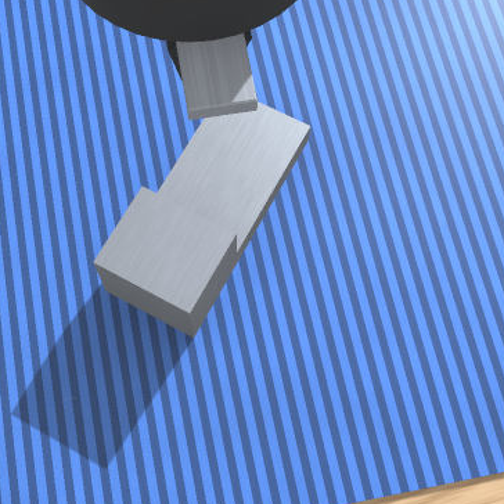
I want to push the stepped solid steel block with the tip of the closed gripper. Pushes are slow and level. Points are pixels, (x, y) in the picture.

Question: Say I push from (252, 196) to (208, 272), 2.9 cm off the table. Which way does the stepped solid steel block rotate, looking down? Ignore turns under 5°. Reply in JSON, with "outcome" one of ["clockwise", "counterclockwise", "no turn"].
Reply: {"outcome": "clockwise"}
